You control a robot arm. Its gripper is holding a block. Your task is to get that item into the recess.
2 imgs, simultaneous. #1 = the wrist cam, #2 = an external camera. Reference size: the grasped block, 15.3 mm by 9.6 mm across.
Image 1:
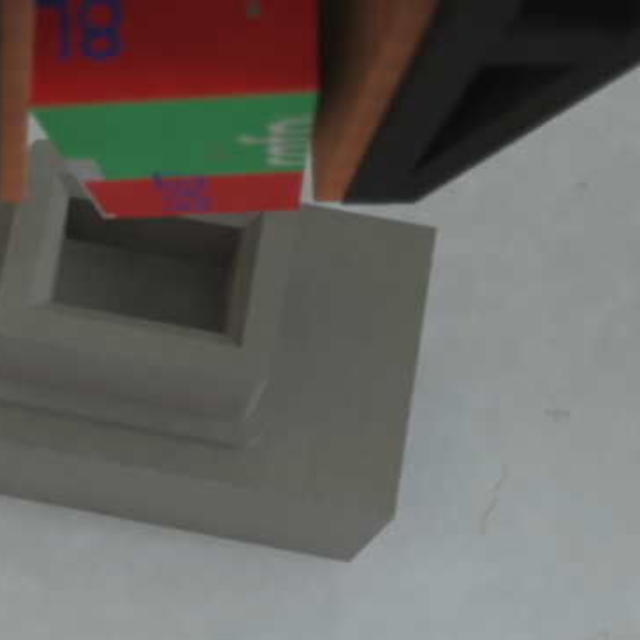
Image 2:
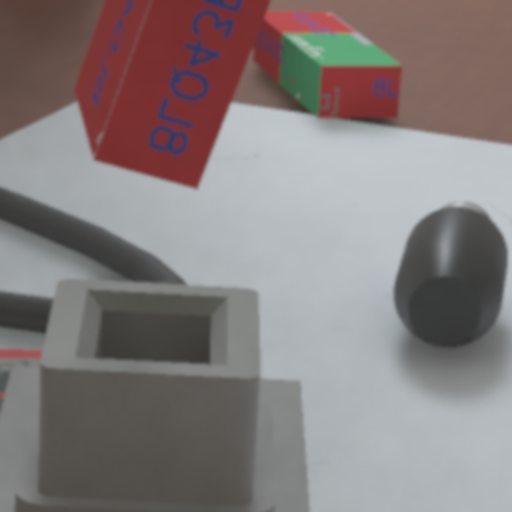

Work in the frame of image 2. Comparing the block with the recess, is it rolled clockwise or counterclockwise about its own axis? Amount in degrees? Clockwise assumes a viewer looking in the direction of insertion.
counterclockwise, 11 degrees
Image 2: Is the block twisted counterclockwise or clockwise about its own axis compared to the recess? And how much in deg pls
counterclockwise, 11 degrees
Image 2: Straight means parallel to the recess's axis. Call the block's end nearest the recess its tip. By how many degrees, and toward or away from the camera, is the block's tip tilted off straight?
7 degrees, away from the camera.
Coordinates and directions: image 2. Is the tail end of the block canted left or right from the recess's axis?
right
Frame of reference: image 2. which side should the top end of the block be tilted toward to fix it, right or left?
left
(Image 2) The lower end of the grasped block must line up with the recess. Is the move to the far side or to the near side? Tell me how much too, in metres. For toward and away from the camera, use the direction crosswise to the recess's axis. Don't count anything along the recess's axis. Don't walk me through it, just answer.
near side, 0.0023 m
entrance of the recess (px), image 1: [147, 258]
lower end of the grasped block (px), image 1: [199, 153]
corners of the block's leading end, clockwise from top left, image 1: [102, 97], [296, 86], [298, 209], [104, 218]
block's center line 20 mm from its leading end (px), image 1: [188, 102]
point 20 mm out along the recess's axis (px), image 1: [170, 158]
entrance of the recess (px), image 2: [154, 326]
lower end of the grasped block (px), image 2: [134, 138]
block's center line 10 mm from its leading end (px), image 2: [172, 36]
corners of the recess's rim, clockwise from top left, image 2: [102, 295], [212, 301], [210, 358], [93, 352]
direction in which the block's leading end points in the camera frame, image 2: [-0.37, 0.81, 0.46]
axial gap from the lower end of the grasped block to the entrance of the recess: 0.0167 m
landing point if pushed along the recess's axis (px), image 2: [128, 316]
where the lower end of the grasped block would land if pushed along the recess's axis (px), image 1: [176, 237]
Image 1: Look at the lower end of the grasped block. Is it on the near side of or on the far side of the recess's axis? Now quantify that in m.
far side, 0.0026 m
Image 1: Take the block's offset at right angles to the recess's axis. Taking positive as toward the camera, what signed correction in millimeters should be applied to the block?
+2.6 mm
